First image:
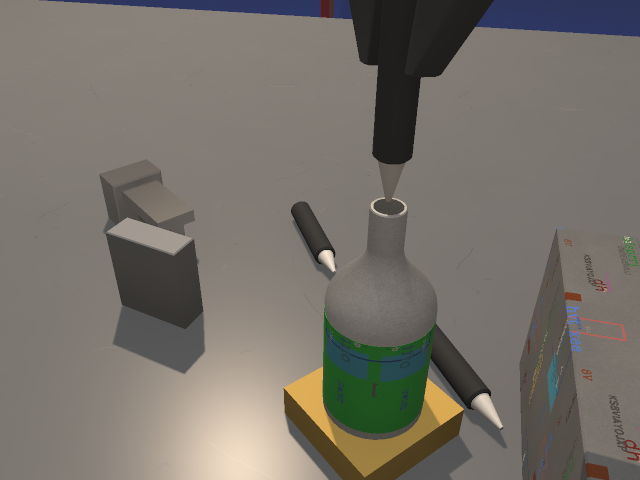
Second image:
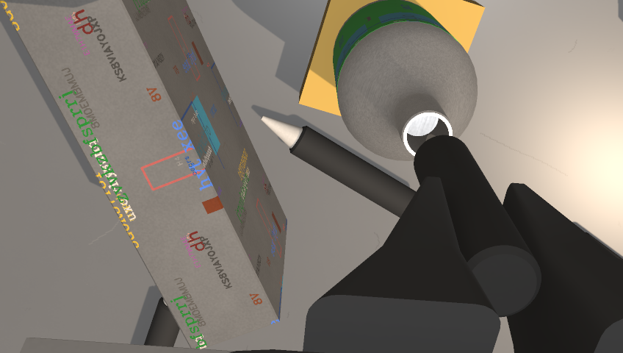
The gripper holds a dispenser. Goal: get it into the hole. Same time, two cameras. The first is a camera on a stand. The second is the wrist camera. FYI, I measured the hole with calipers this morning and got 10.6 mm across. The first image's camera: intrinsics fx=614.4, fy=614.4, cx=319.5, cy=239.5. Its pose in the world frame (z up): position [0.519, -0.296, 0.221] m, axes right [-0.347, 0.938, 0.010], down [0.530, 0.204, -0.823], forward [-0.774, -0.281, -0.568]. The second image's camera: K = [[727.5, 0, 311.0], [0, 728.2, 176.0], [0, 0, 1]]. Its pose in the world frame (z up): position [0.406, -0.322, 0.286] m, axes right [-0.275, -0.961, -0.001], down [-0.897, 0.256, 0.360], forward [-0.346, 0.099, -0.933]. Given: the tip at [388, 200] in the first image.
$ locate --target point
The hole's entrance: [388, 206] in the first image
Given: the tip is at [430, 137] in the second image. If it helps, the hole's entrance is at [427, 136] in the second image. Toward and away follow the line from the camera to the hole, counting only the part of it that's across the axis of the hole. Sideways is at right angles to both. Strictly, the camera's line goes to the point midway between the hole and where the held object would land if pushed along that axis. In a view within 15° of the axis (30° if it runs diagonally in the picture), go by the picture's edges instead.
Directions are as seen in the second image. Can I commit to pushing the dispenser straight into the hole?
Yes. It's lined up and straight, so guide it straight in.
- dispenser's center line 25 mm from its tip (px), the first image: [394, 131]
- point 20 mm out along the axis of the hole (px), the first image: [393, 153]
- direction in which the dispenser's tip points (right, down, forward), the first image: [-0.01, 0.83, 0.56]
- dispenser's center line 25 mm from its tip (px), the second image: [448, 174]
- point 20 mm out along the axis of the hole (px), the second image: [441, 163]
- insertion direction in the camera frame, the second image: [0.00, -0.36, 0.93]
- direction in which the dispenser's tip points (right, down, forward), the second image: [0.00, -0.37, 0.93]
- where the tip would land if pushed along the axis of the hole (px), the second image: [429, 134]
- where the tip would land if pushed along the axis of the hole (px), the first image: [387, 206]

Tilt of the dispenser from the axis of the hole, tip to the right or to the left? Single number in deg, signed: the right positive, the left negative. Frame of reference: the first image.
0
